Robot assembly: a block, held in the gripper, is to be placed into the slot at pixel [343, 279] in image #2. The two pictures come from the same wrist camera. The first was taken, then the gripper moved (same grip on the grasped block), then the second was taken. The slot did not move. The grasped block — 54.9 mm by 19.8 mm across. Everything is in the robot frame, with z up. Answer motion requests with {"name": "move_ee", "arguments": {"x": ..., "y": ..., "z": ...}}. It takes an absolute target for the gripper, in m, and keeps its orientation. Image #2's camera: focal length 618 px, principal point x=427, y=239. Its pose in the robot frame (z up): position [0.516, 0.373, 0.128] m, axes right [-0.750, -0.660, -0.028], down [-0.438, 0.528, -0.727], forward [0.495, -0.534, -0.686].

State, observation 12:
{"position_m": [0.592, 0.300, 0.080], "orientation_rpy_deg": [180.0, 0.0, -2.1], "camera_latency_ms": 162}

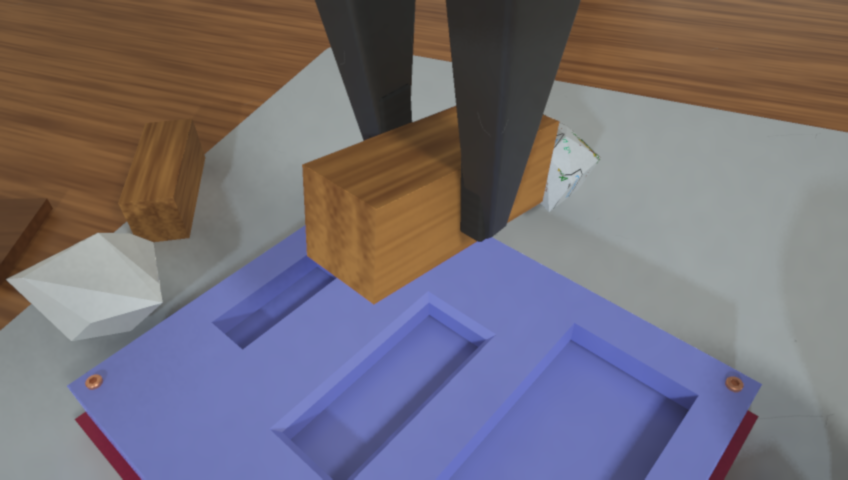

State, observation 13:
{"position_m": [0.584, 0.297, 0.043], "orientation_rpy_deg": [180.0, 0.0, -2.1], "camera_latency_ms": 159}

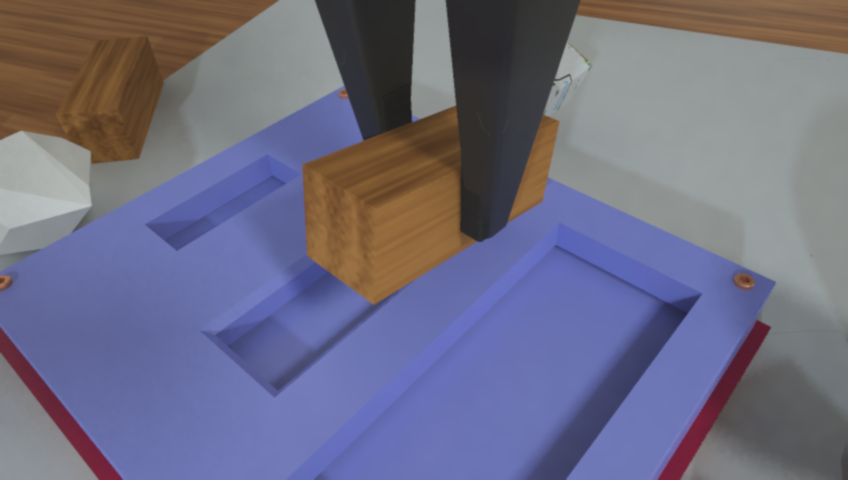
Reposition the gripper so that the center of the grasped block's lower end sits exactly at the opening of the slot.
{"name": "move_ee", "arguments": {"x": 0.598, "y": 0.314, "z": 0.030}}

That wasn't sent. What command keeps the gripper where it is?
{"name": "move_ee", "arguments": {"x": 0.584, "y": 0.297, "z": 0.043}}

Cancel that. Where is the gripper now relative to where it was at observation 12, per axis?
[-0.008, -0.003, -0.037]
